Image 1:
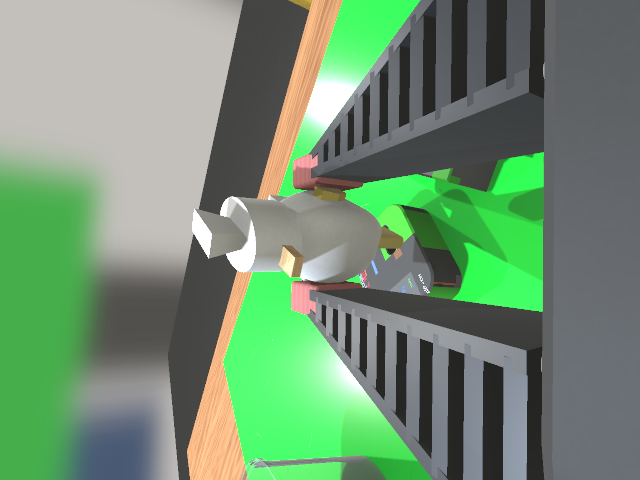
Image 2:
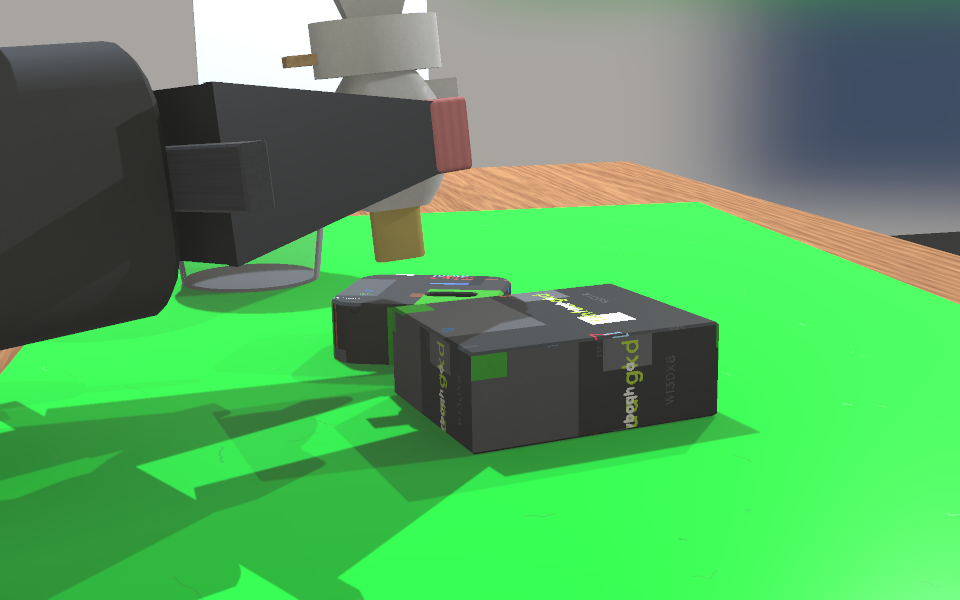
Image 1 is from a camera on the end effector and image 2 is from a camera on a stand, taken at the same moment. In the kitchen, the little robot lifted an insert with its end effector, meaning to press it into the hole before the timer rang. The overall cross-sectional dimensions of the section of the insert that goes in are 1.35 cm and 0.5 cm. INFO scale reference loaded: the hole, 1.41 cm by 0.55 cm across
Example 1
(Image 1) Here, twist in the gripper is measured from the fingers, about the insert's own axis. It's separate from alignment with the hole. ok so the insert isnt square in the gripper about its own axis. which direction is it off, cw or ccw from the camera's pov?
cw
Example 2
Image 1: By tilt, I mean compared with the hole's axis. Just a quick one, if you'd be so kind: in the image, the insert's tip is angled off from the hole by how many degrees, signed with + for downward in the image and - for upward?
-5°
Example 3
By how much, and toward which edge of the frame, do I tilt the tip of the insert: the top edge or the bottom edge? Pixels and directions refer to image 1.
5° toward the bottom edge
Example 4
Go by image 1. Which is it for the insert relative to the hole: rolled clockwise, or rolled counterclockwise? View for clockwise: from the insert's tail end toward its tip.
counterclockwise
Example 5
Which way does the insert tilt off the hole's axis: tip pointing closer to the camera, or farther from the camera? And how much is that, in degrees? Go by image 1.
farther, 3°
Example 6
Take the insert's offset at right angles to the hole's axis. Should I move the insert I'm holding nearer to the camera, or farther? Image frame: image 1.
I should move it farther.
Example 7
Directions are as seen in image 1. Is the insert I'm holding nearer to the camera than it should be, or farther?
It's nearer than it should be.
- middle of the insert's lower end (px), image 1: (392, 237)
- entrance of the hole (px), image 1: (387, 239)
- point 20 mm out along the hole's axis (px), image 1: (350, 234)
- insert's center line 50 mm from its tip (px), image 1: (274, 234)
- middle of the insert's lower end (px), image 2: (400, 258)
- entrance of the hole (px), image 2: (451, 294)
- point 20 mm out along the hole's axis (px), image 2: (449, 222)
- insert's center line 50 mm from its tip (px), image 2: (378, 68)
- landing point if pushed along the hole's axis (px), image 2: (401, 303)
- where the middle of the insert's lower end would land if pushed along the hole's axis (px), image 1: (415, 240)
